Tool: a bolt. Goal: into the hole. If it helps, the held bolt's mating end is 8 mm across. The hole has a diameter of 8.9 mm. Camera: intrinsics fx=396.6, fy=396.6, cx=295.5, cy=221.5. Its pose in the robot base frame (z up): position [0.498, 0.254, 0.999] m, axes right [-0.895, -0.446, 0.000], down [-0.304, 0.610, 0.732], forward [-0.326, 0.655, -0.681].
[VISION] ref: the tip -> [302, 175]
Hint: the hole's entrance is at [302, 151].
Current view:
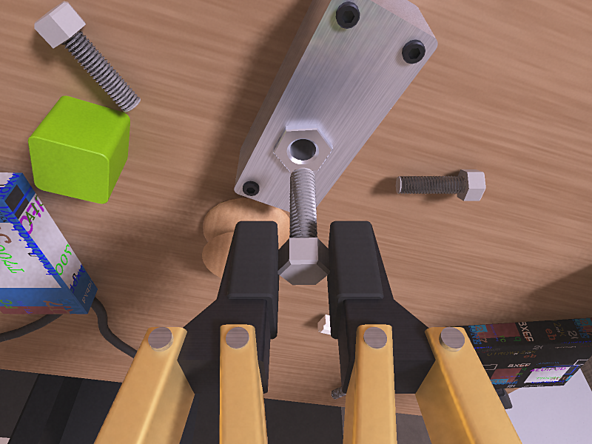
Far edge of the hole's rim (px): [303, 162]
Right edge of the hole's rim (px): [316, 151]
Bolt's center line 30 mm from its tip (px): [303, 257]
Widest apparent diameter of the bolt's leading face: 24 px
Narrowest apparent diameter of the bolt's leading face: 17 px
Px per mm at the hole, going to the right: 3.0
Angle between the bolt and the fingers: 6°
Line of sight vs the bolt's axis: 47°
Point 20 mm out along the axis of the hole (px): [303, 192]
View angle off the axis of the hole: 37°
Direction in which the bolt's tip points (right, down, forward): [0.00, -0.80, 0.60]
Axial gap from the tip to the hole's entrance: 12.9 mm
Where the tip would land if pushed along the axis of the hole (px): [302, 150]
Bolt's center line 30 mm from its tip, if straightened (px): [304, 250]

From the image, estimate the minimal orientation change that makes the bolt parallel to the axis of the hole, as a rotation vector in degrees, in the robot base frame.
[6, 3, 0]

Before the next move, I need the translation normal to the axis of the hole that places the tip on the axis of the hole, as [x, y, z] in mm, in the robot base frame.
[-0.4, 0.2, 0.0]

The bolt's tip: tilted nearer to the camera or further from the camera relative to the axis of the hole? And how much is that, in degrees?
Nearer, 6°

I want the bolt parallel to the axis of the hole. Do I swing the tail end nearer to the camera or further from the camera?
Nearer

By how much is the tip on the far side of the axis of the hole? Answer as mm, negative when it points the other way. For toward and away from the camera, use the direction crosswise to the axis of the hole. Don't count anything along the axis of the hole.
-0.4

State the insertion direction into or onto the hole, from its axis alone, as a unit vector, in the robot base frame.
[0.00, 0.00, -1.00]
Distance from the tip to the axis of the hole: 0.4 mm
